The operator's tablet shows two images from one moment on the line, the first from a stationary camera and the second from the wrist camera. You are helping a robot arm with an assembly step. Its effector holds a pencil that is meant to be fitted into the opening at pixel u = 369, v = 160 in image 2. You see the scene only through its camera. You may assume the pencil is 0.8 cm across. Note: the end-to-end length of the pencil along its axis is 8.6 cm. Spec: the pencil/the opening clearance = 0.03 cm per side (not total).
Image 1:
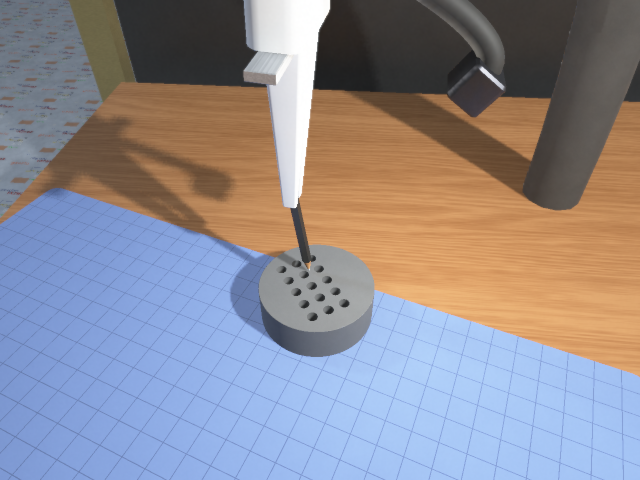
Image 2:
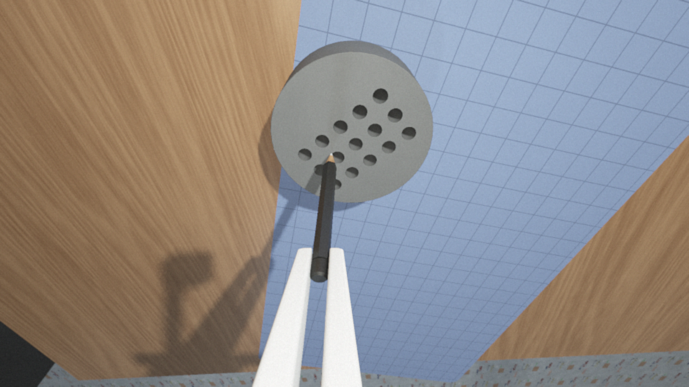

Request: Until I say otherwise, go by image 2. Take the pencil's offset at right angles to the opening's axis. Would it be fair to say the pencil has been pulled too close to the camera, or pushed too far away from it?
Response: pulled
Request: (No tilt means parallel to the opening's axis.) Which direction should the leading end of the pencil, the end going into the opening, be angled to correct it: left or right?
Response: left
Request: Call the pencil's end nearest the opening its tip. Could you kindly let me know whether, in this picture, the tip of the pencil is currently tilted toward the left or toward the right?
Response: The tip is tilted toward the right.
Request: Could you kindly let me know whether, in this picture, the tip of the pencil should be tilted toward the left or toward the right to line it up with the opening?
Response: The tip should be tilted toward the left.
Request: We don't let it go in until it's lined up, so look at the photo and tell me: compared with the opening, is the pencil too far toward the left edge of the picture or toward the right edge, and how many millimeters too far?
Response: Toward the left edge, 24 mm
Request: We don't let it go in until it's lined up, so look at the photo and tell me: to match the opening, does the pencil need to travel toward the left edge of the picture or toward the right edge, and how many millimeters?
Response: Toward the right edge, 24 mm
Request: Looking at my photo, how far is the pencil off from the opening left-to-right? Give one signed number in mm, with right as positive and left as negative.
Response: -24 mm
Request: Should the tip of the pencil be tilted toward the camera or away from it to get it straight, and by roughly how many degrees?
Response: Away from the camera, 9°
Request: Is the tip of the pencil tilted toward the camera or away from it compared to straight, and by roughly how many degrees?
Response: Toward the camera, 9°
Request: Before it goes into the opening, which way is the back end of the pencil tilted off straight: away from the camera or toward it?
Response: The back end is tilted 9° away from the camera.
